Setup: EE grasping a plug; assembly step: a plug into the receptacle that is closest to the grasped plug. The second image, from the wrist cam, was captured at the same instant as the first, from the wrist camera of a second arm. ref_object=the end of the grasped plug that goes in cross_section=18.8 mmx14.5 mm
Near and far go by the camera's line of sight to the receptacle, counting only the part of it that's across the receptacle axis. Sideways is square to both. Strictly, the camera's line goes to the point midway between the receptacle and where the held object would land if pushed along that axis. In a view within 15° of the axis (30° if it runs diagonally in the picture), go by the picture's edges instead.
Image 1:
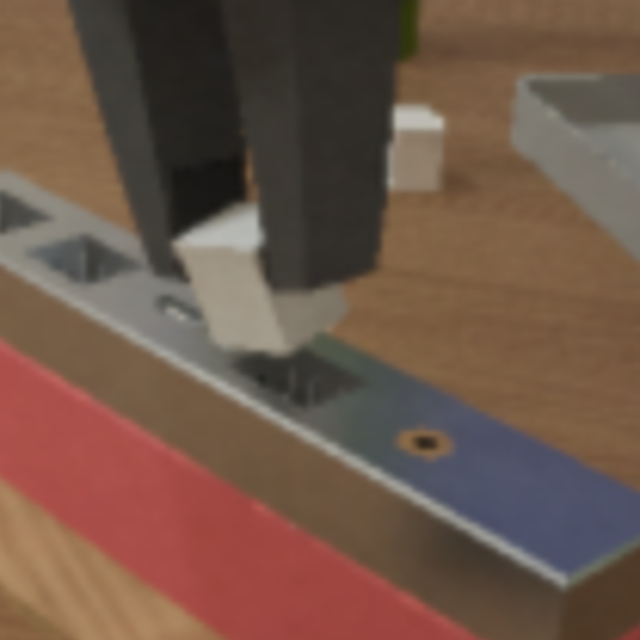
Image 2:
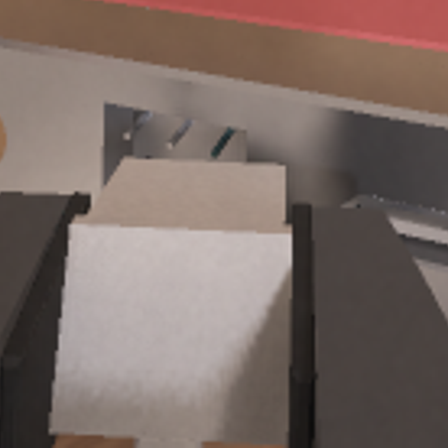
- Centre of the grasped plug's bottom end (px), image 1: [281, 329]
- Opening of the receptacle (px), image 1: [297, 373]
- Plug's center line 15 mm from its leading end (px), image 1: [252, 248]
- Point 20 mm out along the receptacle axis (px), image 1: [305, 261]
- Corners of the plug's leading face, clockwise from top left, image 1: [214, 345], [274, 305], [349, 313], [288, 356]
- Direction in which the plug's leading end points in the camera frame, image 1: [0.34, 0.88, 0.33]
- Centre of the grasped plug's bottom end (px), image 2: [200, 234]
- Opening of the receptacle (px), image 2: [171, 179]
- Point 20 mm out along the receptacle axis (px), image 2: [77, 303]
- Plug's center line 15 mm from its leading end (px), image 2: [181, 304]
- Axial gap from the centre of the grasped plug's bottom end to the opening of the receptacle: 5.0 mm
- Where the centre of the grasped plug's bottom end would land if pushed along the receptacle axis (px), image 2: [218, 206]
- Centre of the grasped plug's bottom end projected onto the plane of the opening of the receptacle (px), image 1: [279, 357]

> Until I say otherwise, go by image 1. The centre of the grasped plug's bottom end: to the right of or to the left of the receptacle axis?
Left

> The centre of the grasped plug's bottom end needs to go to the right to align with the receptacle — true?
Yes

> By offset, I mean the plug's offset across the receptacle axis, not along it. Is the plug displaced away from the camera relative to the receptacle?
Yes

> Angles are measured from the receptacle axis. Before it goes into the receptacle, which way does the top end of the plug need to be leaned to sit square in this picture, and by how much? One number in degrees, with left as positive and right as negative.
-22°

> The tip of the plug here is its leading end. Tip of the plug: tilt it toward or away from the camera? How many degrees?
Away, 2°

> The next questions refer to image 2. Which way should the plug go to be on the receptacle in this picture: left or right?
left
